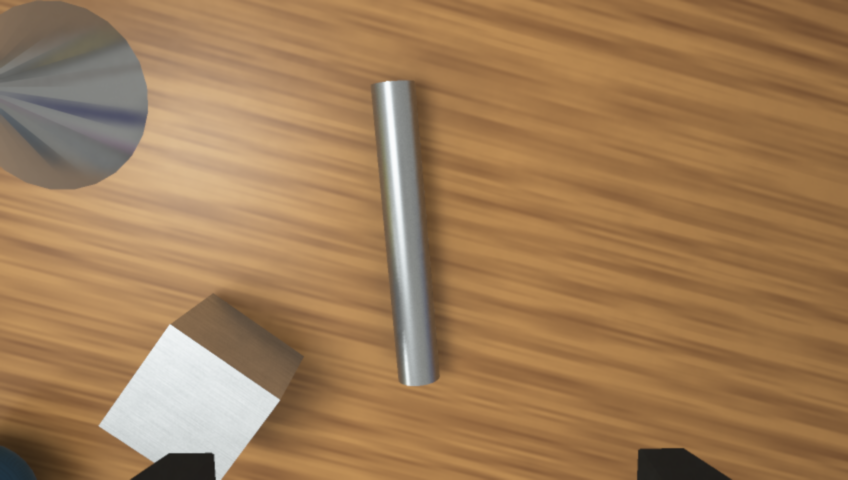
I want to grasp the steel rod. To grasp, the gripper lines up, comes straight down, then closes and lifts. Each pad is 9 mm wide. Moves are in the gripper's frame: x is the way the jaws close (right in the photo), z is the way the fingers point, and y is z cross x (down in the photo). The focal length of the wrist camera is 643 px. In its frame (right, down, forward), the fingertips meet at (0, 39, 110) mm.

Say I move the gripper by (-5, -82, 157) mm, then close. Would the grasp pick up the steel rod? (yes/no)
no

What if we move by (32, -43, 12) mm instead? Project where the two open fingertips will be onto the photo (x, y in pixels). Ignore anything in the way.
(398, 215) and (802, 211)

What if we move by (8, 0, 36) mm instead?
(303, 391) and (622, 388)

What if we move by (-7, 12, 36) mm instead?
(237, 440) and (551, 437)

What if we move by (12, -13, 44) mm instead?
(322, 326) and (628, 323)

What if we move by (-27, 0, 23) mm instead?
(120, 417) and (470, 414)

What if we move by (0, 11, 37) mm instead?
(269, 435) and (582, 432)
